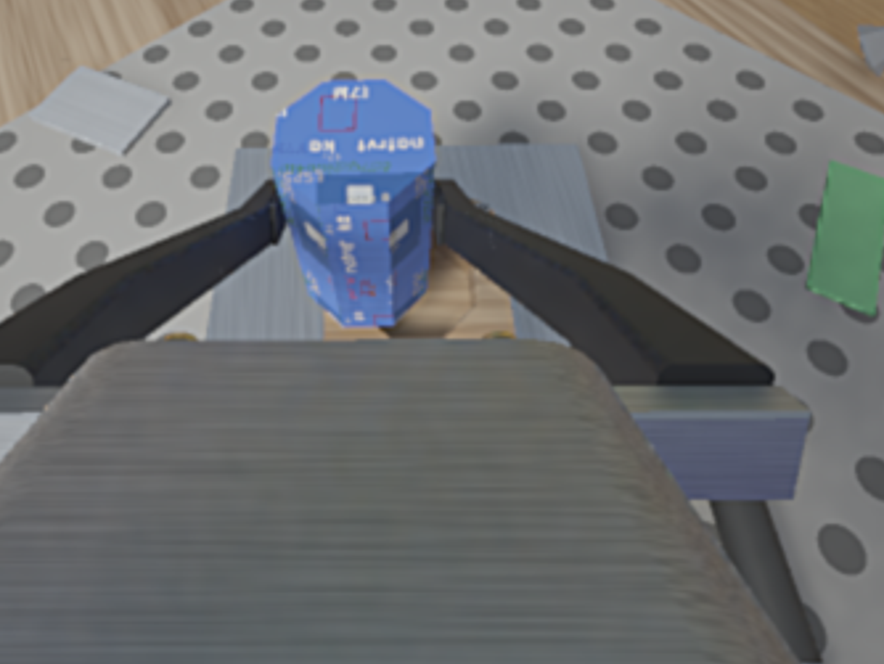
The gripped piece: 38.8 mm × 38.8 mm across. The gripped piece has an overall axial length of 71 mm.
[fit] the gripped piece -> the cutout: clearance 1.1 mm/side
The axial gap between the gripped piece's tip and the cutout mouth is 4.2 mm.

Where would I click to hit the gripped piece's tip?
(367, 271)
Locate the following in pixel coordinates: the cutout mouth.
(414, 278)
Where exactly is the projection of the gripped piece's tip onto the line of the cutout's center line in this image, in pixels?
(415, 272)
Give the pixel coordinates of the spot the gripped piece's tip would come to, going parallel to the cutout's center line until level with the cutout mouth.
(367, 277)
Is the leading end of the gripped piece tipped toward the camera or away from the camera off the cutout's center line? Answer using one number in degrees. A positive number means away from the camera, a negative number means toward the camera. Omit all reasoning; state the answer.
+0.2
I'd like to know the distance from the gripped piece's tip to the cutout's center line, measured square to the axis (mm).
16.0 mm
